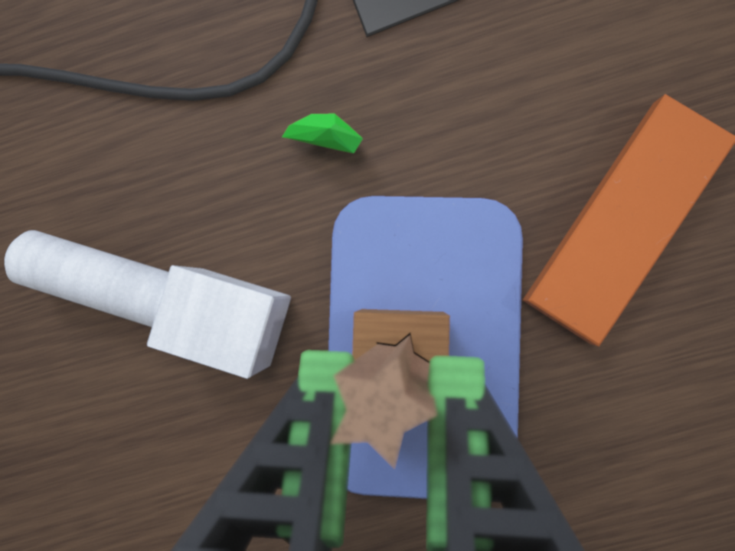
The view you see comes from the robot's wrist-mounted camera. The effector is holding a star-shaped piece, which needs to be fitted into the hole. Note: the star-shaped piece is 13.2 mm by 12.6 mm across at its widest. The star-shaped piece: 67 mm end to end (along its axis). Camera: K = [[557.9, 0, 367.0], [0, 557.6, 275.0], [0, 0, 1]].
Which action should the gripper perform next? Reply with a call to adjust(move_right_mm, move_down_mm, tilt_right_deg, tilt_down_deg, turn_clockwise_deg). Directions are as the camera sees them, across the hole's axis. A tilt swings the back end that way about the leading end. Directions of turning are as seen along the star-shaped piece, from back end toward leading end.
adjust(-0.1, -0.1, 1, 2, 0)
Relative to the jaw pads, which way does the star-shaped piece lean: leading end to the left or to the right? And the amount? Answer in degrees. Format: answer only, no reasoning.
Right, 1 deg
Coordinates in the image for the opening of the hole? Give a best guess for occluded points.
(400, 360)
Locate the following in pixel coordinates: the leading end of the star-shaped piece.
(400, 362)
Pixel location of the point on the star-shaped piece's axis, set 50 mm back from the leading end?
(387, 391)
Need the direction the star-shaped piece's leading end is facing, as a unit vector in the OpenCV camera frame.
[0.10, 0.07, 0.99]
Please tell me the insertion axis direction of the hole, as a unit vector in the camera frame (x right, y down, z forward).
[0.07, 0.03, 1.00]
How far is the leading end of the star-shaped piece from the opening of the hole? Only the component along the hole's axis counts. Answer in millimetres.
Unclear from nearly end-on: probably 0 to 5 mm. A look from the side would help.
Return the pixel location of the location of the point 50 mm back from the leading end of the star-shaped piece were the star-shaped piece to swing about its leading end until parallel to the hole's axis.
(395, 405)
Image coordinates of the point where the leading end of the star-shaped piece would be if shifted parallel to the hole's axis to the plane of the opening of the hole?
(400, 361)
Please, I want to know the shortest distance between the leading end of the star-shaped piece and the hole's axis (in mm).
0.1 mm
